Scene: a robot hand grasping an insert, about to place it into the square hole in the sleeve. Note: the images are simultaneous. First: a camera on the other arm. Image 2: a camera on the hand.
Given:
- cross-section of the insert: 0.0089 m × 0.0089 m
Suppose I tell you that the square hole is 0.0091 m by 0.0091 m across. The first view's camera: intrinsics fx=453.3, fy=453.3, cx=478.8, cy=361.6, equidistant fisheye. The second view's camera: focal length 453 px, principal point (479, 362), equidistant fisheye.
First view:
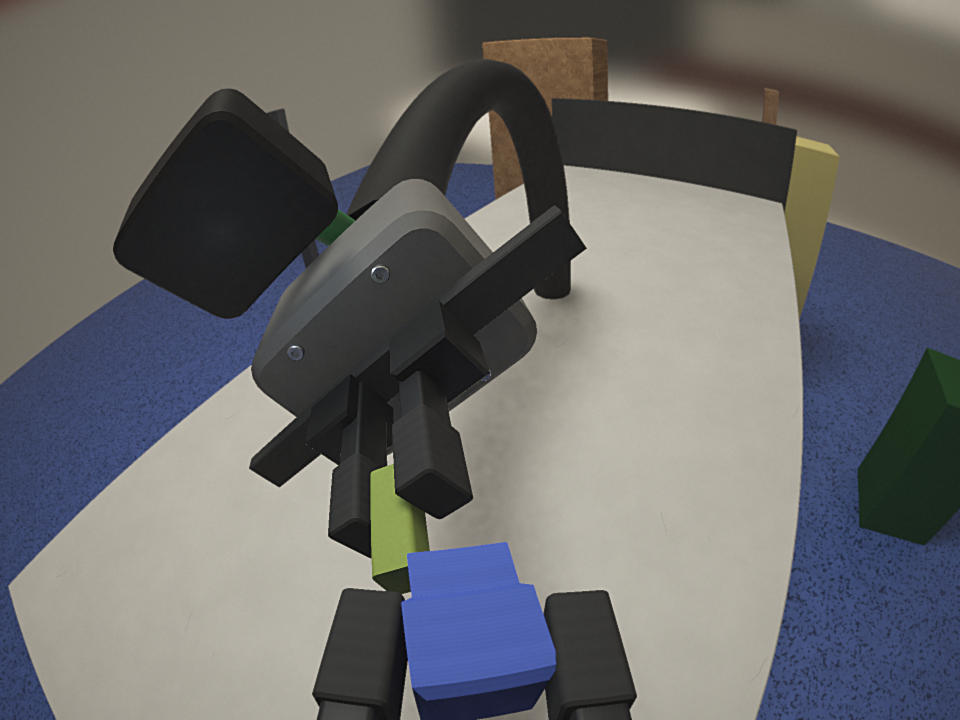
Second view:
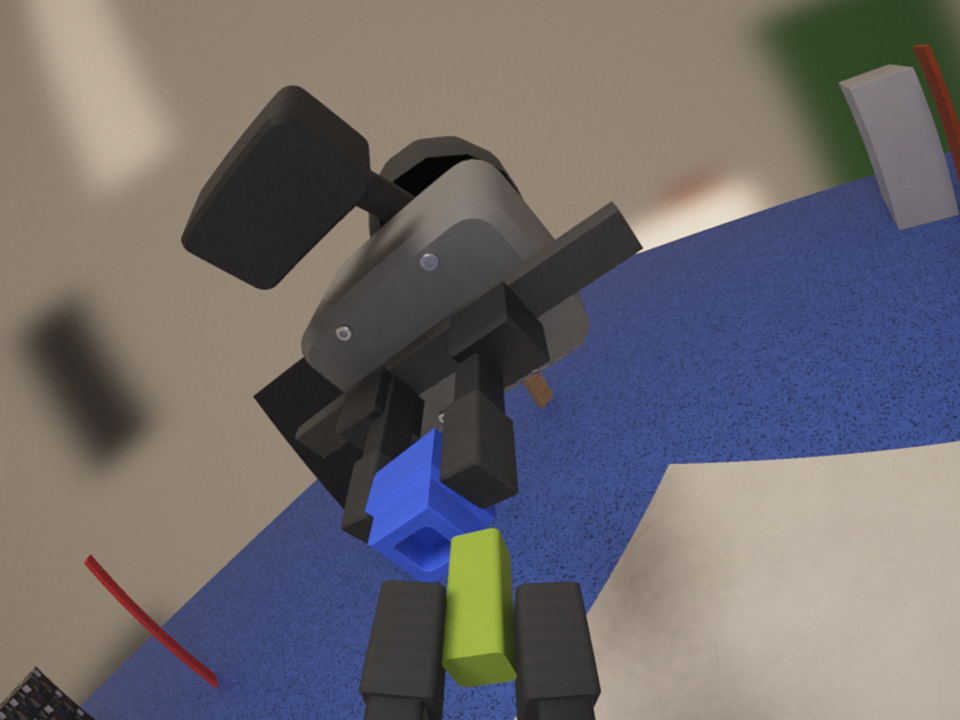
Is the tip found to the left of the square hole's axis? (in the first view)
Yes
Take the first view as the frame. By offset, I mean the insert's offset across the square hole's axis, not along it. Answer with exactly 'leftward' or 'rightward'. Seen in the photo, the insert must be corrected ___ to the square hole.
rightward
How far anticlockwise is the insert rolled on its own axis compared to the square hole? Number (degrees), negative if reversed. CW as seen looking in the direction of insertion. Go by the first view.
-23
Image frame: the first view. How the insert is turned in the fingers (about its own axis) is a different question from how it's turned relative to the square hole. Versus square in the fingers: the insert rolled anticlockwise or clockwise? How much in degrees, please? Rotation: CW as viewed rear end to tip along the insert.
Anticlockwise, 18 degrees
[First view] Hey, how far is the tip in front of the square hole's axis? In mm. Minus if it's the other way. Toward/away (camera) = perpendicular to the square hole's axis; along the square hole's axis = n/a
-4.2
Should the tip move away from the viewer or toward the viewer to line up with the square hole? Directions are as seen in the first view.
Toward
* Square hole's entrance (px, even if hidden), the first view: (456, 572)
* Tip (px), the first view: (403, 581)
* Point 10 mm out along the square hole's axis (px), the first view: (447, 527)
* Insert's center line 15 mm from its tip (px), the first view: (398, 515)
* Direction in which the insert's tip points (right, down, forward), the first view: [0.17, 0.55, -0.82]
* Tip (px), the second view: (481, 549)
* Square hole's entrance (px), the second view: (427, 550)
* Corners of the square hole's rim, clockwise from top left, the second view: (392, 548), (427, 525), (462, 552), (427, 572)
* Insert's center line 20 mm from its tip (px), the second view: (480, 642)
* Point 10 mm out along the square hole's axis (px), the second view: (423, 591)
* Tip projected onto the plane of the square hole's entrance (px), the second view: (480, 540)
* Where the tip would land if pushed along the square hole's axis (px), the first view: (404, 591)
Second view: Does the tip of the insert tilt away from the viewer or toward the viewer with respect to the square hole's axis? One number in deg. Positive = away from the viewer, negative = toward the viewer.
1
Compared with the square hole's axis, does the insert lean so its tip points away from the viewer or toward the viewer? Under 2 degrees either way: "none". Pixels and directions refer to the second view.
none
